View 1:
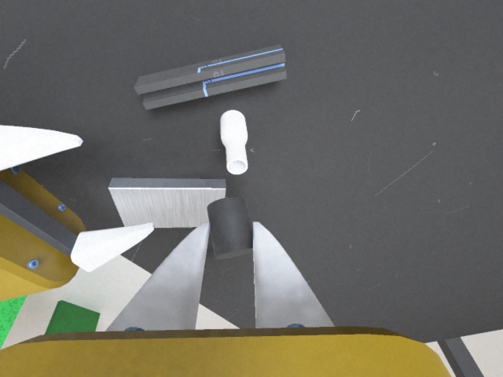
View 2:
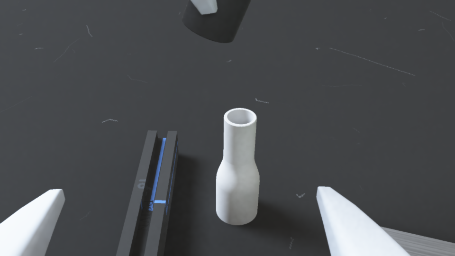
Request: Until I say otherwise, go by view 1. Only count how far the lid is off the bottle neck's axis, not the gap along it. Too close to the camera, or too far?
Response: Too close.

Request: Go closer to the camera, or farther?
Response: Farther.

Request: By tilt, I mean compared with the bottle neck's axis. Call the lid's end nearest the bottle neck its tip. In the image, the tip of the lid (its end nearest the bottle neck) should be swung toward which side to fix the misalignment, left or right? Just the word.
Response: right

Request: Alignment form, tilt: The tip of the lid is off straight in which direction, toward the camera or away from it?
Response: The tip is off straight by 21° toward the camera.

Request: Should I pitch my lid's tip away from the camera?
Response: Yes.

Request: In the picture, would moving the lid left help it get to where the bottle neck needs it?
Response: No

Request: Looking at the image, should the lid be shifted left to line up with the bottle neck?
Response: No

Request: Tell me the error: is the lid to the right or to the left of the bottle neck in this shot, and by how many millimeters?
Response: To the left, 7.4 millimeters
